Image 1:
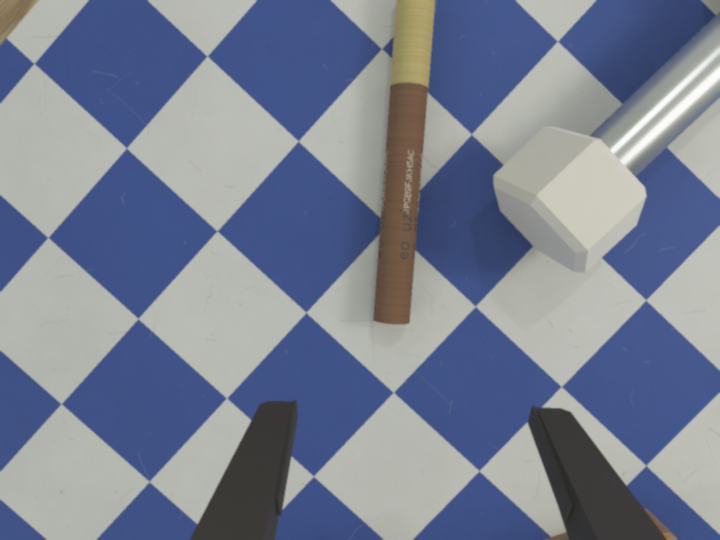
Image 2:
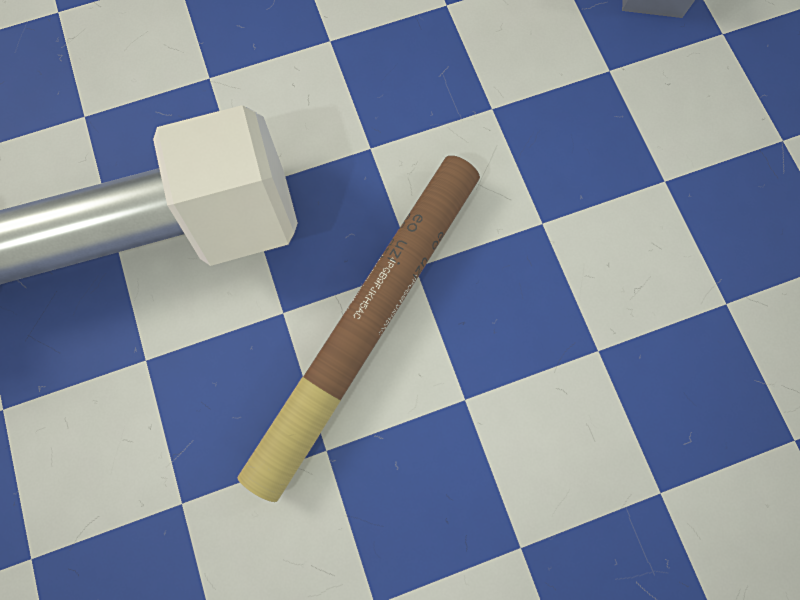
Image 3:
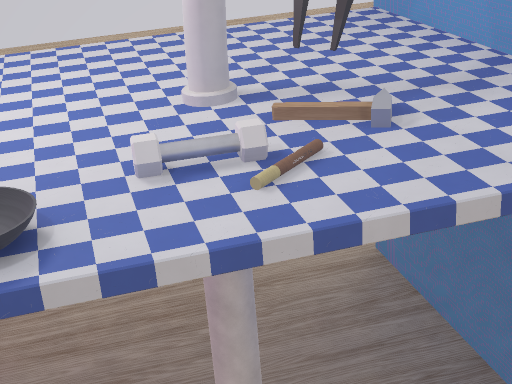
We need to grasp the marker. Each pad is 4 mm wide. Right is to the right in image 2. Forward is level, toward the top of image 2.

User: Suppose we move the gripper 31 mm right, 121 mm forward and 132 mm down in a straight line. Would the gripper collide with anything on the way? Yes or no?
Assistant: Yes
